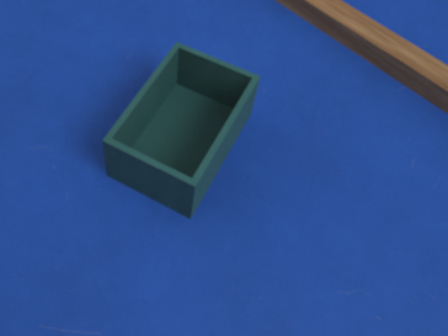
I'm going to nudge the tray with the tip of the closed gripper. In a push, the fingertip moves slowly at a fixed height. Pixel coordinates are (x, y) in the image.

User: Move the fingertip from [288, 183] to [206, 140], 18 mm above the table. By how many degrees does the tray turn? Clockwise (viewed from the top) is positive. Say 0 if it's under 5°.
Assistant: 0
